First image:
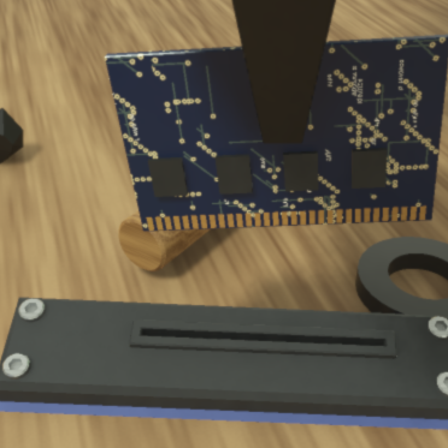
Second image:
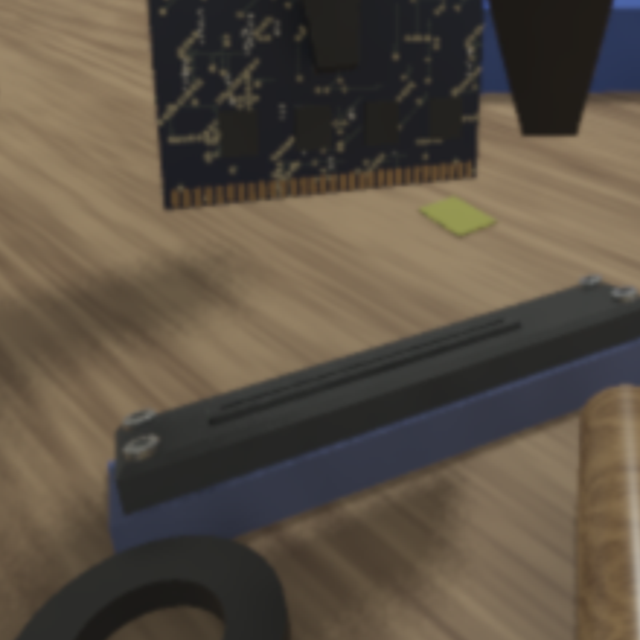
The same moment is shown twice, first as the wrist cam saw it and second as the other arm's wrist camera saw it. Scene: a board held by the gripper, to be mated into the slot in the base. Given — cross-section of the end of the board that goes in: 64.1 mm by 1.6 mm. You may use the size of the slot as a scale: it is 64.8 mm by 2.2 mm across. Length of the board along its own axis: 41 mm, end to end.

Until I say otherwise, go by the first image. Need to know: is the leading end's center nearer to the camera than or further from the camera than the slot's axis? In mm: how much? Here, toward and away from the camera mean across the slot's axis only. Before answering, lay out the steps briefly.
The first image: leading end at [285, 224], slot at [264, 336]
The second image: leading end at [331, 192], slot at [372, 360]
Let g be the gap along the axis, d the offset away from the first image's camera, and s the offset to the right in the first image
s ≈ 2.3 mm
In the first image it looks 25.2 mm out along the axis: 0.49 g + 0.87 d - 0.01 s = 25.2
In the second image it looks 35.0 mm out along the axis: 0.95 g - 0.32 d - 0.04 s = 35.0
Solving: g = 39.3 mm, d = 6.9 mm
=> Further, 6.9 mm

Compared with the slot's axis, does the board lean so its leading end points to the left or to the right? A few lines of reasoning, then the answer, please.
Leading end at [285, 224]
10 mm back along its center line: [283, 186]
If it were straight, that would be at [289, 194]
The difference has a component of 6.4 px to the left
At about 4.7 px/mm, that's 6.4 / 4.7 = 1.4 mm
Its tail end leans asin(1.4 / 10) = 8° that way, so its leading end points to the right
=> Right

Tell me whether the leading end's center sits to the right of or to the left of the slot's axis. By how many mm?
Right, 2.3 mm

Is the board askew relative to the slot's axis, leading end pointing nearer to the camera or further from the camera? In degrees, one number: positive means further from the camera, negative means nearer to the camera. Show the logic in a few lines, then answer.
If it were straight, the board would be seen about 39° from end-on
It's seen about 54° from end-on
Its tail end leans 54 - 39 = 15° further from the camera, so its leading end points nearer to the camera
=> -15

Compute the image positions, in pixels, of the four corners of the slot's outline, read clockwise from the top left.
[143, 327], [383, 338], [384, 345], [142, 335]

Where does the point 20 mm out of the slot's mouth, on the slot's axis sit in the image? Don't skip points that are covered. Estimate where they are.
[267, 295]

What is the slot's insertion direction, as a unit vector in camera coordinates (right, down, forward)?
[-0.04, 0.61, 0.79]

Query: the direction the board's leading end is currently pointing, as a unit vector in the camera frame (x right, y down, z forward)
[0.07, 0.80, 0.60]

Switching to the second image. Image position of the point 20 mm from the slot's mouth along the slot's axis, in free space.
[354, 273]

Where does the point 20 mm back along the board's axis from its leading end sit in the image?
[330, 97]

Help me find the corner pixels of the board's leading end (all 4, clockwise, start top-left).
[169, 208], [469, 176], [472, 179], [170, 211]

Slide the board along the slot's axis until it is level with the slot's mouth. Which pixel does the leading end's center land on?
[368, 372]

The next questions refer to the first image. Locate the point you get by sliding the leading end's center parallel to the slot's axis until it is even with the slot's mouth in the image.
[275, 315]

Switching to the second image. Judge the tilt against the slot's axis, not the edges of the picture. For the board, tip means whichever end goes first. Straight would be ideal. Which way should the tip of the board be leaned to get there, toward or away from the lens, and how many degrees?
Toward the lens, 13°

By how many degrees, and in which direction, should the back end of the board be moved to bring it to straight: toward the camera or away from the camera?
13°, away from the camera
